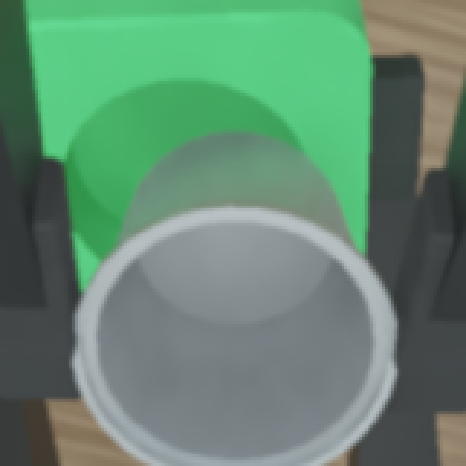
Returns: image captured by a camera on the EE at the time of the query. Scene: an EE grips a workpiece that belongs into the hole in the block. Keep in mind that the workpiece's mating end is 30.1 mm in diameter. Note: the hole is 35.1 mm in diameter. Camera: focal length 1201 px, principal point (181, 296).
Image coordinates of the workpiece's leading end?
(234, 233)

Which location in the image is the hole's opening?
(186, 192)

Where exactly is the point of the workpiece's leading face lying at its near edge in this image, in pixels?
(239, 131)

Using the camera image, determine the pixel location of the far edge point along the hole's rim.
(183, 292)

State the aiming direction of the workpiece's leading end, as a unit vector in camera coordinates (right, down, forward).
[0.04, -0.48, 0.88]

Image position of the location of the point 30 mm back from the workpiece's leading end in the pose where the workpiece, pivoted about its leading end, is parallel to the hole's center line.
(233, 375)

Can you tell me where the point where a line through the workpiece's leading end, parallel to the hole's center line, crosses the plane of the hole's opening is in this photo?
(234, 218)

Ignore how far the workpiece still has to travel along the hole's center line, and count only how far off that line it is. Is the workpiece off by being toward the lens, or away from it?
Away from the lens, 3.9 mm.

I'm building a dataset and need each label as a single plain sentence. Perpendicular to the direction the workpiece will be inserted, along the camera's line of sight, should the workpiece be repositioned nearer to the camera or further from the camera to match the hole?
It should be repositioned nearer to the camera.

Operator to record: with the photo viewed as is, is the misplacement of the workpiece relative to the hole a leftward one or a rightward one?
Rightward

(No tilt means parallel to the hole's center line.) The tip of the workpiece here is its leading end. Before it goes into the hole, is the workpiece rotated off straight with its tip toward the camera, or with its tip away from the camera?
It's rotated with its tip away from the camera.
